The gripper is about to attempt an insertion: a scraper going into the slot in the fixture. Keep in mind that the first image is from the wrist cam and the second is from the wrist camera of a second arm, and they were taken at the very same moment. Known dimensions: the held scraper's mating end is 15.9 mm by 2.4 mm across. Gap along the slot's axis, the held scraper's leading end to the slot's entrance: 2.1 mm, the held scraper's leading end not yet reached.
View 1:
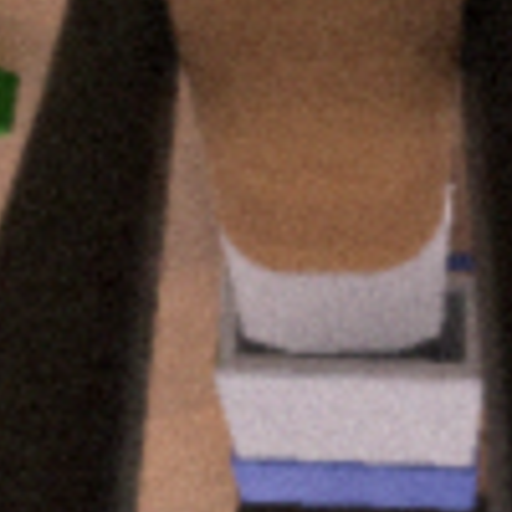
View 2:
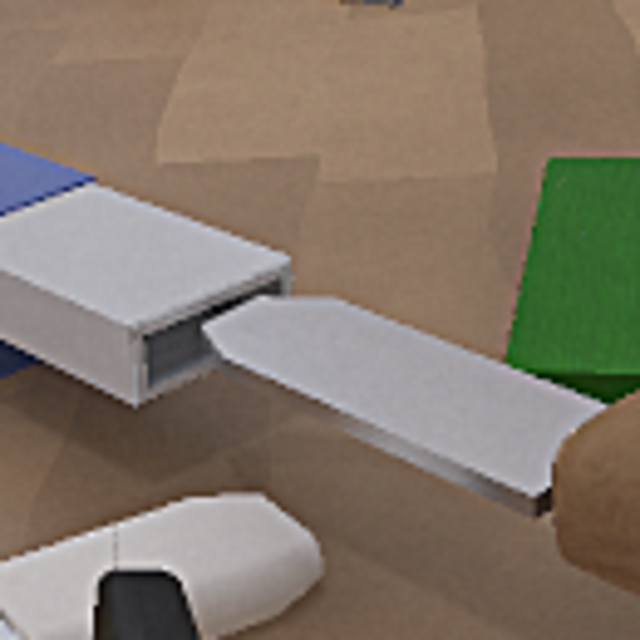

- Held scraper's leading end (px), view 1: [344, 344]
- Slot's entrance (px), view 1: [351, 322]
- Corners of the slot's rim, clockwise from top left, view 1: [240, 281], [467, 290], [465, 363], [234, 354]
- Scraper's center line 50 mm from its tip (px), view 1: [332, 163]
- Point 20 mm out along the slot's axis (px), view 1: [348, 260]
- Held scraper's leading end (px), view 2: [231, 315]
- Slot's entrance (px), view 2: [216, 331]
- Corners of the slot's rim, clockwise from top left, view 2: [143, 336], [282, 276], [286, 327], [148, 387]
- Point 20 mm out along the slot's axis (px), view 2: [347, 387]
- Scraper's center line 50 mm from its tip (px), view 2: [606, 475]
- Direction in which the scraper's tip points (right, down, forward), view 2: [-0.55, -0.25, 0.79]
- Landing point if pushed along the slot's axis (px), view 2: [218, 310]
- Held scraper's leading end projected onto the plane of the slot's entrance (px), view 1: [345, 350]
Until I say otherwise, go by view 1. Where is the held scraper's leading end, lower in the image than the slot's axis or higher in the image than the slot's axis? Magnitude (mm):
Lower, 2.3 mm
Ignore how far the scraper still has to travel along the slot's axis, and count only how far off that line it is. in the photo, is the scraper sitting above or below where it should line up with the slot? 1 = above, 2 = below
2
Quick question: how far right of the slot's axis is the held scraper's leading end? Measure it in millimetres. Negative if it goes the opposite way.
-0.5
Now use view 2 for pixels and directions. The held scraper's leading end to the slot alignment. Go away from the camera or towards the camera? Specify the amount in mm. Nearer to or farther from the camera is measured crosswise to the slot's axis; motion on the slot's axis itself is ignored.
Away, 1.1 mm
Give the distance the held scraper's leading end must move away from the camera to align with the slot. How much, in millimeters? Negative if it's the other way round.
1.1
